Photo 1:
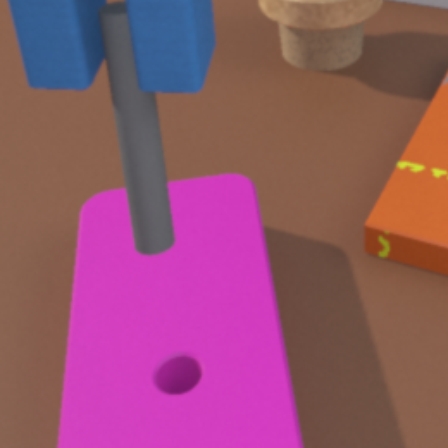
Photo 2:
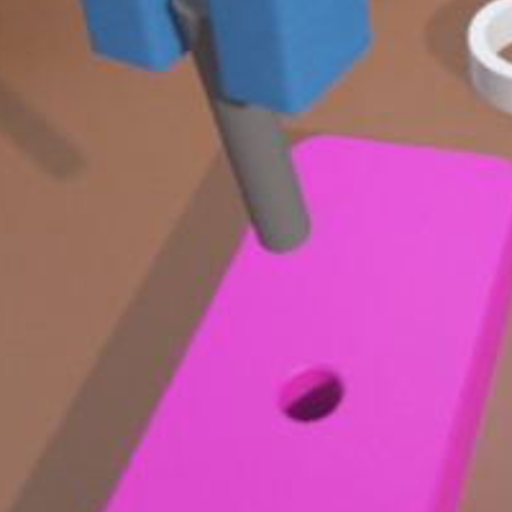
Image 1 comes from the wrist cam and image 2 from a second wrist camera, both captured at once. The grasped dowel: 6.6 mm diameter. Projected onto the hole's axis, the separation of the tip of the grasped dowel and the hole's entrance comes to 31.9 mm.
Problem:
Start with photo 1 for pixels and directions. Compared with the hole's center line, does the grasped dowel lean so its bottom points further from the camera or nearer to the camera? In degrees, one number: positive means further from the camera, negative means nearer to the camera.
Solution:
-9
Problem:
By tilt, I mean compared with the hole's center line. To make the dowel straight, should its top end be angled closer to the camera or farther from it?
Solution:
It should be angled closer to the camera.
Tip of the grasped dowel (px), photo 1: [155, 243]
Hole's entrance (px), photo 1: [178, 372]
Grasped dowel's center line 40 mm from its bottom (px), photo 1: [121, 14]
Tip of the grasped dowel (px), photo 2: [284, 230]
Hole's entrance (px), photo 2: [310, 392]
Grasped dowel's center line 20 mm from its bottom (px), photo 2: [251, 127]
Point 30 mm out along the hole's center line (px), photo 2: [280, 242]
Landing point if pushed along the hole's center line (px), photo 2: [315, 391]
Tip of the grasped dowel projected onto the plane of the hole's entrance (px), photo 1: [175, 374]
